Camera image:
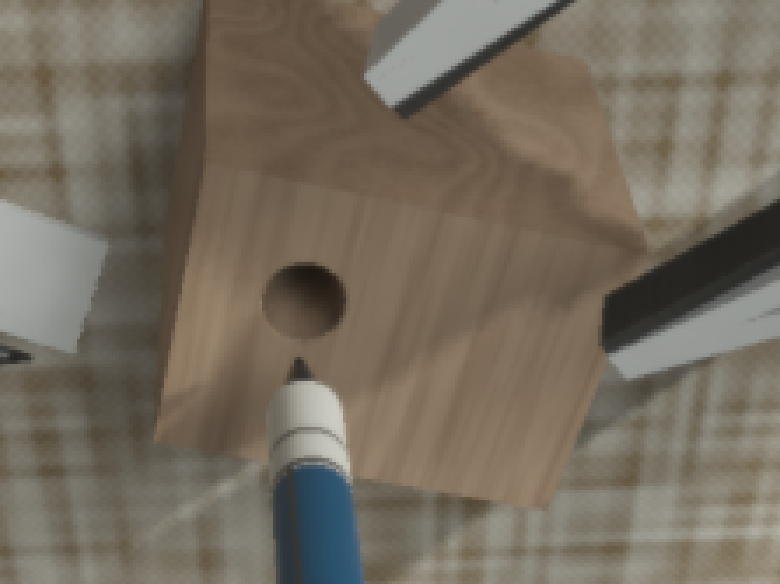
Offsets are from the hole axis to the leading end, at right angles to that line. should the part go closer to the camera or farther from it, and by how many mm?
closer to the camera, 3.1 mm
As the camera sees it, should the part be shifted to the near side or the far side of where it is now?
the near side
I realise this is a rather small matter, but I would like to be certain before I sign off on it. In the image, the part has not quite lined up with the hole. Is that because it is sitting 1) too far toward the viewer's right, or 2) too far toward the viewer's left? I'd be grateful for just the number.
2
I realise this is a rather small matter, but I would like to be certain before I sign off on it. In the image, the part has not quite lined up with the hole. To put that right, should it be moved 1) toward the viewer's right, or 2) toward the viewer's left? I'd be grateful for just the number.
1
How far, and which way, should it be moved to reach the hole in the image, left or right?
1.2 mm right
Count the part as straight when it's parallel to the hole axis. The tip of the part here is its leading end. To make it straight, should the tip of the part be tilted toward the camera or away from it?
The tip should be tilted 6° toward the camera.
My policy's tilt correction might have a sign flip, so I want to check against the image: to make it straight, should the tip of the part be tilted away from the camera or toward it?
The tip should be tilted toward the camera.
